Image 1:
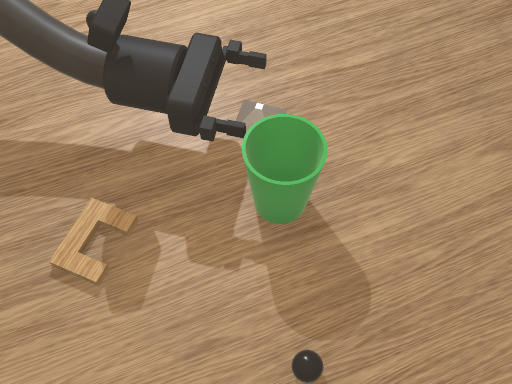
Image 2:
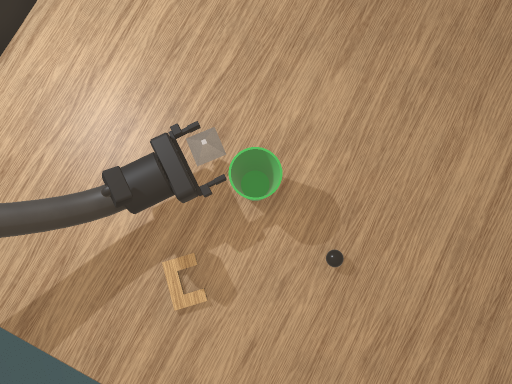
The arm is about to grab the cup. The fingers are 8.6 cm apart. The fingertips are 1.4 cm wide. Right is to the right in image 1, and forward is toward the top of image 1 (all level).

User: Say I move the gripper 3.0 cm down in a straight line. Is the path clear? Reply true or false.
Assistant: true
